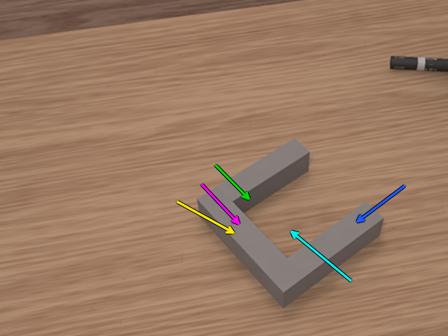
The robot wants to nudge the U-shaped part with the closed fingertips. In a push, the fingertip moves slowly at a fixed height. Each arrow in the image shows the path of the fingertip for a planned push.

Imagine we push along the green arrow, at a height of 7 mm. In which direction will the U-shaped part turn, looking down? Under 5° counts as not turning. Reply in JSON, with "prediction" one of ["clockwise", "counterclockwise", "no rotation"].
{"prediction": "no rotation"}
